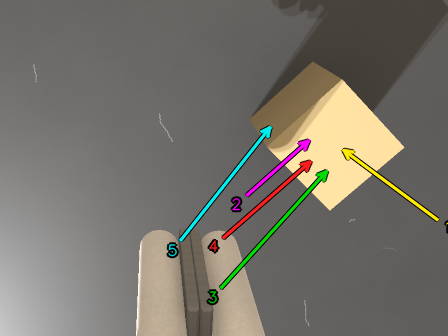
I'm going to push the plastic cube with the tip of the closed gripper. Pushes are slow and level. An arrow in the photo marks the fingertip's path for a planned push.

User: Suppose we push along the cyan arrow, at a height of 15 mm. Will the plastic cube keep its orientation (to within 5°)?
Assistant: No
